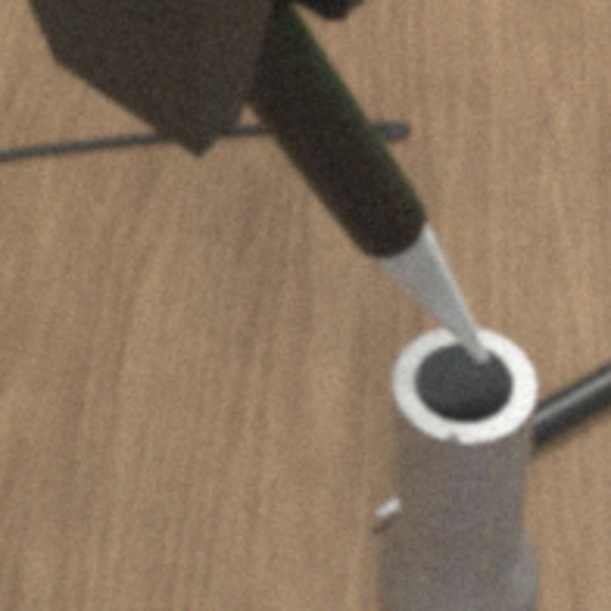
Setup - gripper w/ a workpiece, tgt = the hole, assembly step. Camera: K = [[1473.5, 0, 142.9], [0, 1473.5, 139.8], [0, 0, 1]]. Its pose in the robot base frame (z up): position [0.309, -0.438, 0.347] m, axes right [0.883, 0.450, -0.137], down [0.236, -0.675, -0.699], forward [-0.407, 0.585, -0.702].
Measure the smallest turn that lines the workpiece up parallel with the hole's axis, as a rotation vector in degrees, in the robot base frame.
[-19, 11, 0]
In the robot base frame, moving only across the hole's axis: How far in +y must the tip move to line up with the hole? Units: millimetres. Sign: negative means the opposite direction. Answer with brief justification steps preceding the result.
Move right ≈ -2.7 mm, along [0.96, 0.28, 0.00]
Move away from the camera ≈ 2.8 mm, along [-0.28, 0.96, 0.00]
y: -2.7 × 0.28 + 2.8 × 0.96 = 1.9 mm
Final answer: 1.9
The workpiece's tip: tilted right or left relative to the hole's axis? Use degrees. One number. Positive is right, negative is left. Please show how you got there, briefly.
Tip at x=482, y=356
50 mm back along its center line: x=376, y=206
If it were straight, that would be at x=492, y=118
The difference has a component of 111.7 px left
At about 8.22 px/mm, that's 111.7 / 8.22 = 13.6 mm
Its top leans asin(13.6 / 50) = 16° that way, so its tip points right
Final answer: 16
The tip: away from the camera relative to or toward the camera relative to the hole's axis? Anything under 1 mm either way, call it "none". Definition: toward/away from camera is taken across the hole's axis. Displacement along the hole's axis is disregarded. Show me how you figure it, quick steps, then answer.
Tip at x=482, y=356, hole at x=463, y=382
Gap along the axis ≈ 10.9 mm
Pushed straight in, it lands at x=481, y=399
Its miss has a component of 15.2 px toward the camera
Scale that way ≈ 5.36 px/mm
Offset = 15.2 / 5.36 = 2.8 mm
Final answer: Toward
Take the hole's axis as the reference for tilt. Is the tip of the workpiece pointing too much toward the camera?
No
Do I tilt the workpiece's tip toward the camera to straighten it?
Yes.
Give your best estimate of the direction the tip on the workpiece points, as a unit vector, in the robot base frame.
[0.19, 0.32, -0.93]
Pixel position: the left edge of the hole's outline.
x=413, y=379
